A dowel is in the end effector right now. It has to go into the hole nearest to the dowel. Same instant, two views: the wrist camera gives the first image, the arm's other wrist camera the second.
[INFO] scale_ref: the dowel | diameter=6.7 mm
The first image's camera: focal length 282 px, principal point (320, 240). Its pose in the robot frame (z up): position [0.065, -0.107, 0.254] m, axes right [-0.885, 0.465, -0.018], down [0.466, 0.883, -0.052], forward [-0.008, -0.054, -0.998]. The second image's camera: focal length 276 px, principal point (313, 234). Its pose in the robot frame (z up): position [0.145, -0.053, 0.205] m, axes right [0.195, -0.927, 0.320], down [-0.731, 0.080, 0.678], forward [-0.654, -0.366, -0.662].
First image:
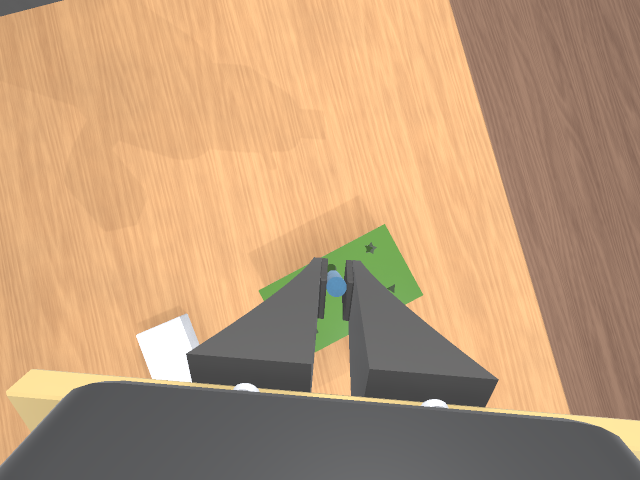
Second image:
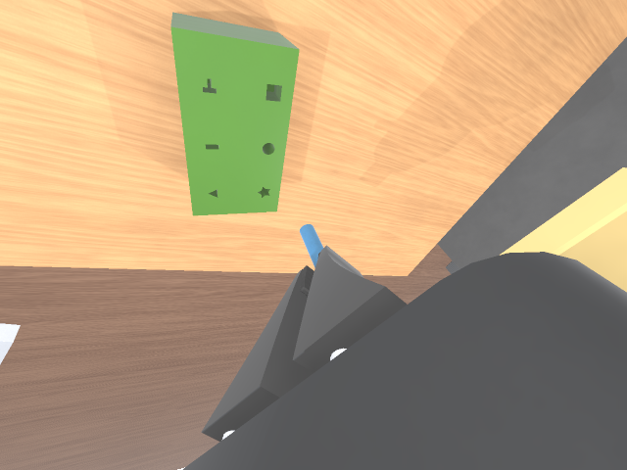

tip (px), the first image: (333, 277)
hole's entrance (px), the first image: (331, 269)
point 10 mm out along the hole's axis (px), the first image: (331, 269)
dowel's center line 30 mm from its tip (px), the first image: (335, 284)
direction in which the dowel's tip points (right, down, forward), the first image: [0.02, 0.05, 1.00]
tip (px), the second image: (306, 229)
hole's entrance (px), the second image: (268, 148)
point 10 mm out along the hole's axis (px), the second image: (272, 156)
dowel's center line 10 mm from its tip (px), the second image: (313, 245)
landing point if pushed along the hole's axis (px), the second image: (269, 148)
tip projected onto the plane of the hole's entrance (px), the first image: (330, 269)
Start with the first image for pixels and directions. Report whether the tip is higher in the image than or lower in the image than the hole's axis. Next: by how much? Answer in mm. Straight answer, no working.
higher, 0.1 mm
